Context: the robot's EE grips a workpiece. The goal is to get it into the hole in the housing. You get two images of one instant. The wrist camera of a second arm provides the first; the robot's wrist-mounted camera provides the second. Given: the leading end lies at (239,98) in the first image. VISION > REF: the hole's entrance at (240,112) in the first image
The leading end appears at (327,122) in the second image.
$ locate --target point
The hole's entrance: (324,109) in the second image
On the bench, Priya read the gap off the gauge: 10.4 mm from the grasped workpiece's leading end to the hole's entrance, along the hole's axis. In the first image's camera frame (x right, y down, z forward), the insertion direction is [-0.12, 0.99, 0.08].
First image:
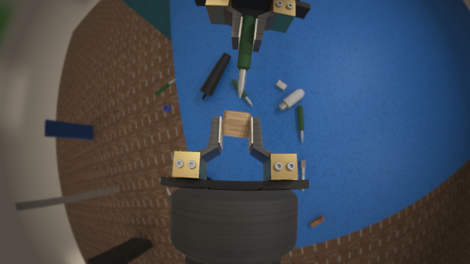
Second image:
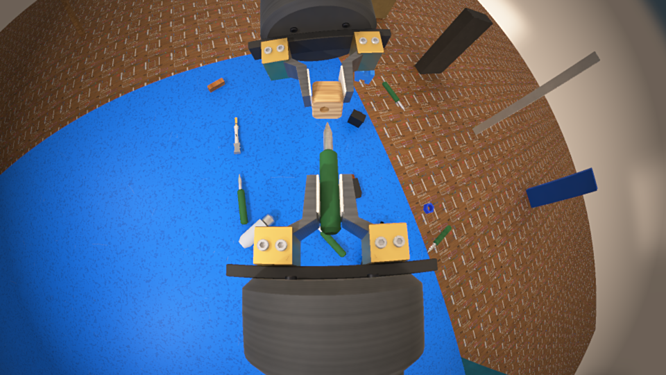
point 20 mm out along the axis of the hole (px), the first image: (243,86)
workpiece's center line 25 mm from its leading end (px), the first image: (243,65)
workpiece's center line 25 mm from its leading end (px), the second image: (328,157)
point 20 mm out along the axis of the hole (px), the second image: (324,135)
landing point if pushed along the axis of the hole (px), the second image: (327,109)
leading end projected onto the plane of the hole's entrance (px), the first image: (238,112)

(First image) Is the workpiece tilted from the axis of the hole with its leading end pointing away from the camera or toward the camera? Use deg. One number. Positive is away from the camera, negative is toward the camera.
4
